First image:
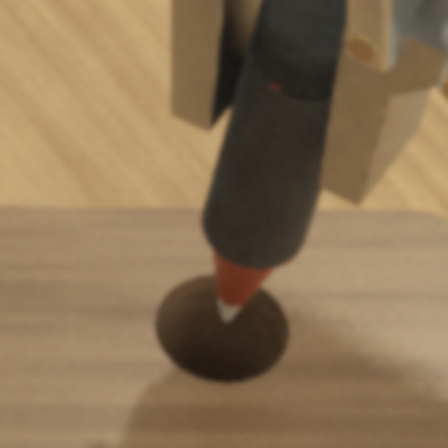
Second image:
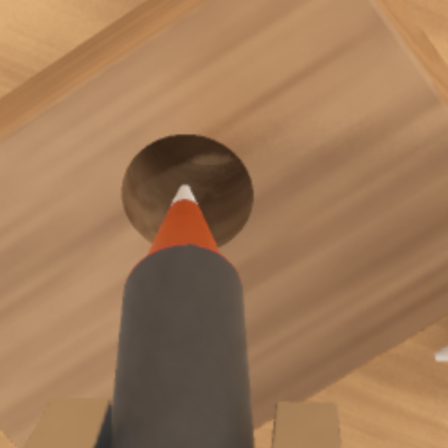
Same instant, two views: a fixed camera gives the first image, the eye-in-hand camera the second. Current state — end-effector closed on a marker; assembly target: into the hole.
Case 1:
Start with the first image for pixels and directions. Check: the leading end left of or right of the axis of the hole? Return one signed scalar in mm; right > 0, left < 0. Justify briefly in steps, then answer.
Leading end at [226, 316], hole at [222, 327]
Gap along the axis ≈ 1.2 mm
Pushed straight in, it lands at [225, 320]
Its miss has a component of 2.1 px right
Scale that way ≈ 5.9 px/mm
Offset = 2.1 / 5.9 = 0.4 mm
Final answer: +0.4
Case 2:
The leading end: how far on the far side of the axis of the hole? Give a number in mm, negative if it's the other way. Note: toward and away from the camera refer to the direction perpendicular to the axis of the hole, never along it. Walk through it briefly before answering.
The first image: leading end at [226, 316], hole at [222, 327]
The second image: leading end at [184, 189], hole at [187, 194]
Let g be the gap along the axis, d the offset away from the first image's camera, and s the offset to the right in the first image
s ≈ 0.4 mm
In the first image it looks 2.1 mm out along the axis: 0.59 g + 0.81 d = 2.1
In the second image it looks -0.8 mm out along the axis: 0.46 g - 0.7 d - 0.55 s = -0.8
Solving: g = 1.3 mm, d = 1.7 mm
Final answer: +1.7
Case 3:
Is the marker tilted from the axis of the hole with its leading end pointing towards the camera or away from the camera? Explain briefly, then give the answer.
If it were straight, the marker would be seen about 37° from end-on
It's seen about 31° from end-on
Its back end leans 37 - 31 = 6° towards the camera, so its leading end points away from the camera
Final answer: Away
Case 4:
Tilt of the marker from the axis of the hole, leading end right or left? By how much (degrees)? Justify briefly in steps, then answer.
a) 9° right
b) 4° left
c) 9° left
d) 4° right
Leading end at [226, 316]
50 mm back along its center line: [273, 160]
If it were straight, that would be at [255, 130]
The difference has a component of 22.5 px right
At about 6.37 px/mm, that's 22.5 / 6.37 = 3.5 mm
Its back end leans asin(3.5 / 50) = 4° that way, so its leading end points left
Final answer: b
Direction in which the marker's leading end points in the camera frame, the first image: [-0.07, 0.55, 0.83]
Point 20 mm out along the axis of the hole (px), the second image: [173, 252]
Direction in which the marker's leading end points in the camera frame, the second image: [-0.11, -0.33, 0.94]
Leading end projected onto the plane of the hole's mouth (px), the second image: [185, 186]
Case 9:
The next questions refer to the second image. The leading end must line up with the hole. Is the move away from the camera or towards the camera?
Away
